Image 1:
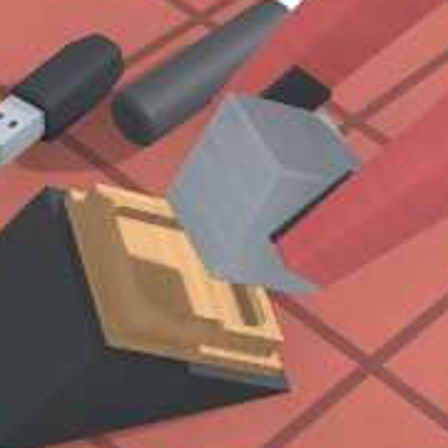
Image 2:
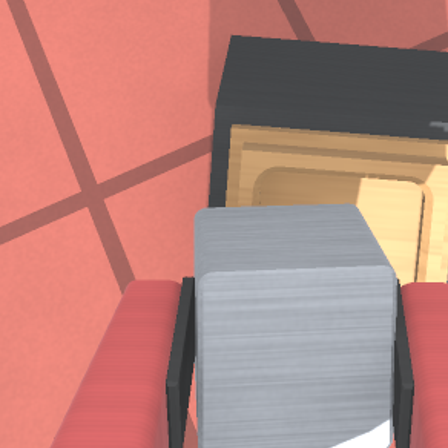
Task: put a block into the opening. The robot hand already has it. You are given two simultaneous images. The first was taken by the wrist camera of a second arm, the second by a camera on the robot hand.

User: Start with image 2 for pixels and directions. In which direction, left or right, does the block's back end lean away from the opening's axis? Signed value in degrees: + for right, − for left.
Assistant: 7
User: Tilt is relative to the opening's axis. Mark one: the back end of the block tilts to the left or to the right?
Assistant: right
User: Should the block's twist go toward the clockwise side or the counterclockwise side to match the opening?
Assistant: clockwise
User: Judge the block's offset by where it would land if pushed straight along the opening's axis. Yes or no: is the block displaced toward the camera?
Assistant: Yes
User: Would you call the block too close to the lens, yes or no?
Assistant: Yes
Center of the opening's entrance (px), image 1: (189,261)
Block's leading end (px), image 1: (238,247)
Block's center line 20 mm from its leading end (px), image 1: (297,154)
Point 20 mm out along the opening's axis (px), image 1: (250,182)
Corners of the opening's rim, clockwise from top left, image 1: (114,198), (227,227), (264,325), (147,300)
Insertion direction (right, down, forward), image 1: [-0.57, 0.67, 0.47]
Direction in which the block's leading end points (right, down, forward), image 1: [-0.52, 0.76, 0.40]
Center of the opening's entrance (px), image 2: (337,258)
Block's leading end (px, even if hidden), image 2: (277,284)
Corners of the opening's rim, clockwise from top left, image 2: (261,172), (427,185), (411,342), (249,330)
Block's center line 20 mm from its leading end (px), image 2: (295,354)
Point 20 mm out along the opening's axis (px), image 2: (344,317)
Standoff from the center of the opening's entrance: 13 mm
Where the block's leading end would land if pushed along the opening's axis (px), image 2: (278,249)
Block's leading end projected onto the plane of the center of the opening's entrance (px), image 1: (198,297)
